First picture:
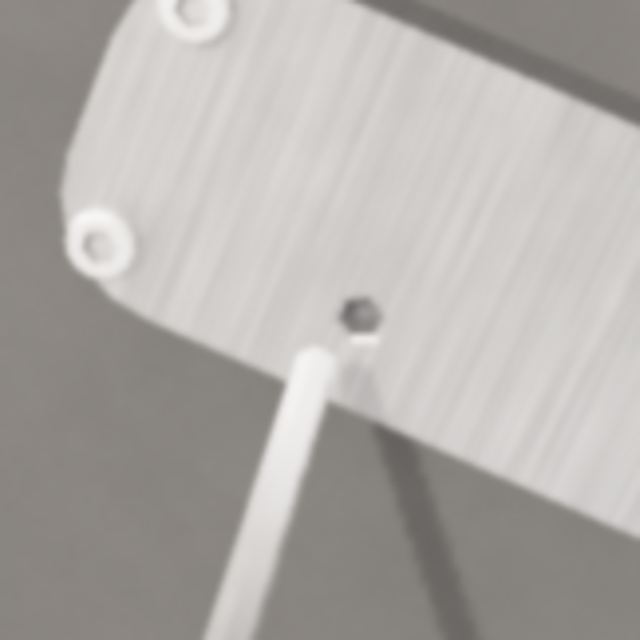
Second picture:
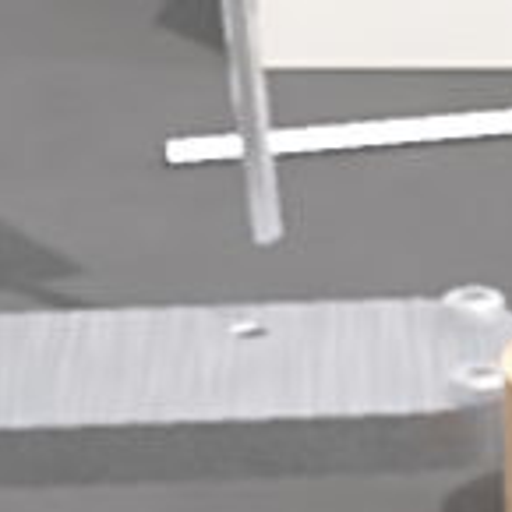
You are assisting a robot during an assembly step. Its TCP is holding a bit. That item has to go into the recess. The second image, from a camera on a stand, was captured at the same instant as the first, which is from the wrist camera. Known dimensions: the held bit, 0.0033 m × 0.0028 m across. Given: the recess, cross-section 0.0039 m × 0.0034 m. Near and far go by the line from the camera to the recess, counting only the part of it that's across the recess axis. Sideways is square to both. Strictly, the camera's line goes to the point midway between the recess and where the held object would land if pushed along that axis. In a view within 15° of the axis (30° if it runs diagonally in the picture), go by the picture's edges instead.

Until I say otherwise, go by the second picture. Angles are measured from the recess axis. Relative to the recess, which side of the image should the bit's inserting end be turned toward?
Left
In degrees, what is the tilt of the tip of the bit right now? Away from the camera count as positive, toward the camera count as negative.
+2°
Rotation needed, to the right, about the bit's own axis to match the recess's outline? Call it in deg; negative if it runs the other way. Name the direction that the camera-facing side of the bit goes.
-21
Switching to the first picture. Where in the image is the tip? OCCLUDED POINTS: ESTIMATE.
x=316, y=363
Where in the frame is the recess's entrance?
x=360, y=319
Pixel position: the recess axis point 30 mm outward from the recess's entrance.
x=283, y=504
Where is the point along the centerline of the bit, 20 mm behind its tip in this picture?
x=277, y=489
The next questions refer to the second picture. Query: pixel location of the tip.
x=265, y=237
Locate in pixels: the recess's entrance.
x=251, y=330
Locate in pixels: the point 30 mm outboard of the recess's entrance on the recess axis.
x=235, y=38
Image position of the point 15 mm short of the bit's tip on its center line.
x=249, y=92
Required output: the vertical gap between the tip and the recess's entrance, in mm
9.6
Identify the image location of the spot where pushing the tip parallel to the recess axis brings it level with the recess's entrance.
x=270, y=329
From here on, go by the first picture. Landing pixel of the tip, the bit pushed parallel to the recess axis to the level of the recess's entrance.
x=339, y=310
